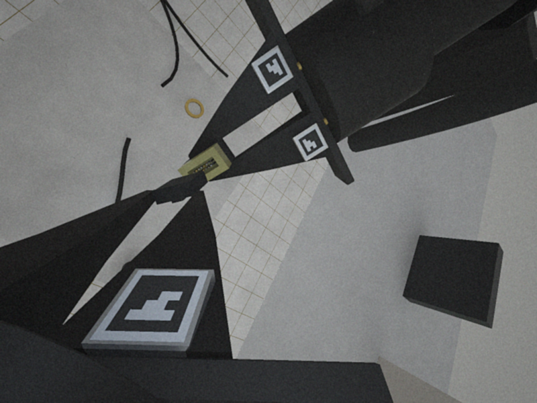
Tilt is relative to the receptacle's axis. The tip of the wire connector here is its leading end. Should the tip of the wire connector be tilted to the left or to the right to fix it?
The tip should be tilted to the left.
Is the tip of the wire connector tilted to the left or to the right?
The tip is tilted to the right.
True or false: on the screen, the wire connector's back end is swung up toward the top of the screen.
True
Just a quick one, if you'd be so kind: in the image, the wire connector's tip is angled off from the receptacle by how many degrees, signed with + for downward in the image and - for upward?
+5°
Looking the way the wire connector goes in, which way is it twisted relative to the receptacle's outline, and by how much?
Clockwise, 15°
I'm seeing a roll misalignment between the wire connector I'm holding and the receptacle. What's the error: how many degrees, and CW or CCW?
15° CW
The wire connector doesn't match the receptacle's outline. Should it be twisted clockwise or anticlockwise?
anticlockwise
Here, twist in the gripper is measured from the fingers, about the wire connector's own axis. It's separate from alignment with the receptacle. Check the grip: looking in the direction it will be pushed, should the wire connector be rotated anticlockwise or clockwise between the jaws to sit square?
It should be rotated clockwise between the jaws.
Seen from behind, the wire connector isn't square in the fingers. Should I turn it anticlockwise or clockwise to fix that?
clockwise
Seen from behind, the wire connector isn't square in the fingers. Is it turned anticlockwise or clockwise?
anticlockwise
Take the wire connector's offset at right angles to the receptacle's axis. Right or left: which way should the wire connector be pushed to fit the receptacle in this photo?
It should be pushed to the right.
